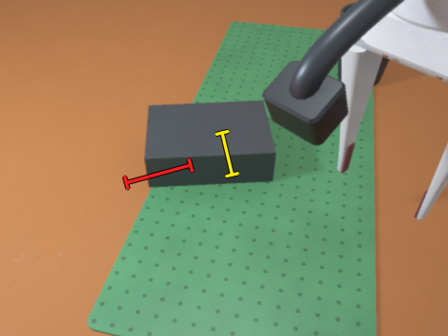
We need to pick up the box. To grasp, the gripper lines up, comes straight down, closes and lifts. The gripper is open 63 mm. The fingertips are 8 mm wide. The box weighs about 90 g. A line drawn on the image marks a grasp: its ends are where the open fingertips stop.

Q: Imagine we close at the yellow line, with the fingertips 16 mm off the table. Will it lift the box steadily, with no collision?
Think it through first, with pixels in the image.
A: Open fingertips: (222, 132) and (232, 174)
Way in: a finger hits the box at (218, 116).
Answer: No.
